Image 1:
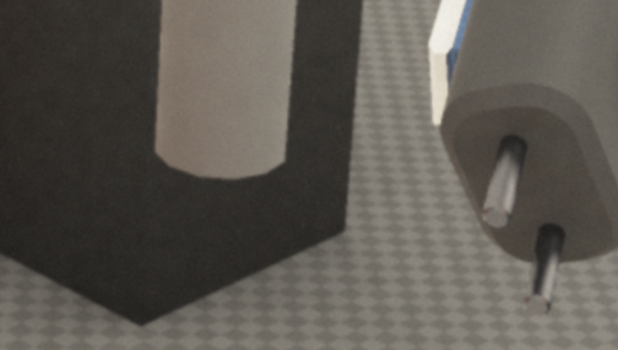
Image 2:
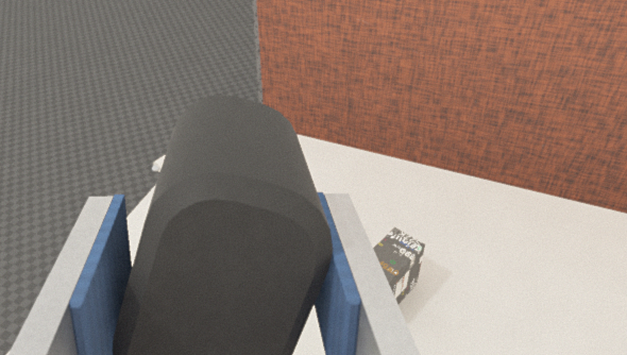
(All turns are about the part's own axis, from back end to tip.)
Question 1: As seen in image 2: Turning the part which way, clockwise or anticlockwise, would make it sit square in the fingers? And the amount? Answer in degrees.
17° anticlockwise

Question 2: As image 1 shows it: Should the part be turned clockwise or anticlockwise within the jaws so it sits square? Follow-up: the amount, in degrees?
17° clockwise

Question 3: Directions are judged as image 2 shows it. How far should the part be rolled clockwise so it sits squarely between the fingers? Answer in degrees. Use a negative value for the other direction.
-17
